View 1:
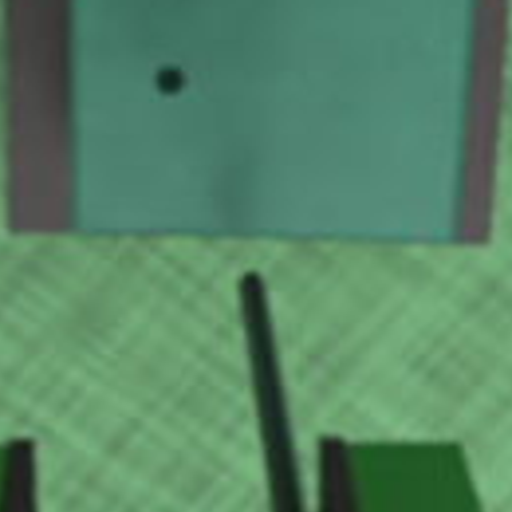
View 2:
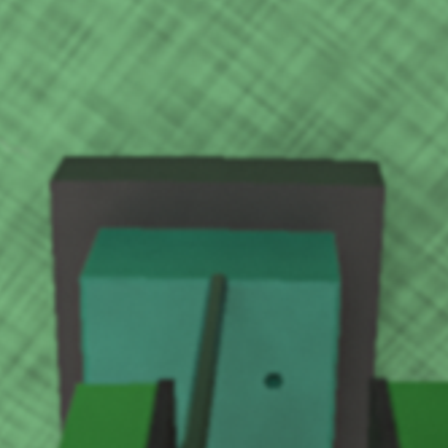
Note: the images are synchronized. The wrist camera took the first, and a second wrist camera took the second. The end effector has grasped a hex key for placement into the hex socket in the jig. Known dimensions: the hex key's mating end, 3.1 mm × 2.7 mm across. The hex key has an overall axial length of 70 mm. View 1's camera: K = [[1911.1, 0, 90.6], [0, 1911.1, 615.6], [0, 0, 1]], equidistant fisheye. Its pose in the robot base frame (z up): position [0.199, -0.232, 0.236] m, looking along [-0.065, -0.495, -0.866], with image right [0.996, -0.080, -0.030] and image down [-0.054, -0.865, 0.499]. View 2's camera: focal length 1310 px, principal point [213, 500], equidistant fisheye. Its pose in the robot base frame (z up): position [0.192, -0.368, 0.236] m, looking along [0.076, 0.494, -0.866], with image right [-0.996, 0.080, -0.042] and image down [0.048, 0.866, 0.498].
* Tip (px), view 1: [251, 283]
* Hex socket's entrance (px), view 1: [169, 80]
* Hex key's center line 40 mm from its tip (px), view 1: [279, 447]
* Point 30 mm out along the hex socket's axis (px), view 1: [173, 162]
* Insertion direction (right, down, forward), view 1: [0.03, -0.50, 0.87]
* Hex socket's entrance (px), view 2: [273, 381]
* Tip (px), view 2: [218, 281]
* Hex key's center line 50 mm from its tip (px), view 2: [196, 429]
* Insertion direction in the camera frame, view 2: [0.04, -0.50, 0.87]
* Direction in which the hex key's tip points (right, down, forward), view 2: [0.06, -0.50, 0.87]
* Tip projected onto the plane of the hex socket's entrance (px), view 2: [220, 266]
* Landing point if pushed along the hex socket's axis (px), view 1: [248, 261]

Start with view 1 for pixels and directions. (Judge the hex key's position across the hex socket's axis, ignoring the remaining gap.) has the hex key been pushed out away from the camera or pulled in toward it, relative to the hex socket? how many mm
pushed out away from the camera, 20 mm

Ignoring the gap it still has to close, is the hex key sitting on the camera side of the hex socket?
No

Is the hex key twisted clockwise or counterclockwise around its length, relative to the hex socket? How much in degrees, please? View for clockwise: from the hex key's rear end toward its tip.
Can't tell exactly from this view: probably between 15.0° clockwise and 18.0° counterclockwise. A closer look or another angle would help.
